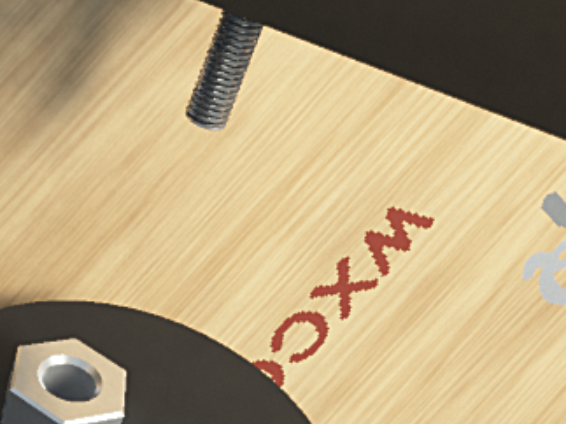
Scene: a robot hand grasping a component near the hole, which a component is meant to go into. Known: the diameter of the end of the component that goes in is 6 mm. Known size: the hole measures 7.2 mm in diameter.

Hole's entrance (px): (70, 378)
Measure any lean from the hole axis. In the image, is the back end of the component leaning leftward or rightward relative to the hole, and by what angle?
Rightward, 2.3°
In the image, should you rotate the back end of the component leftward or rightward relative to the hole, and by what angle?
Leftward, 2.3°
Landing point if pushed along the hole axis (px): (143, 308)
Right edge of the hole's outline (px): (96, 387)
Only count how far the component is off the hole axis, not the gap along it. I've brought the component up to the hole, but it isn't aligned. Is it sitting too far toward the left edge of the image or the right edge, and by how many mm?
The right edge, 6.6 mm
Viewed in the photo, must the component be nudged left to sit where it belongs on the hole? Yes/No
Yes
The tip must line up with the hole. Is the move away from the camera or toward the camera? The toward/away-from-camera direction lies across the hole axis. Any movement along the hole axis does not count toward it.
Toward
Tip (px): (204, 120)
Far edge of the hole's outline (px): (76, 361)
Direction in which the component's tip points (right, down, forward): [-0.31, 0.89, 0.34]
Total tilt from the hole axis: 2.8°
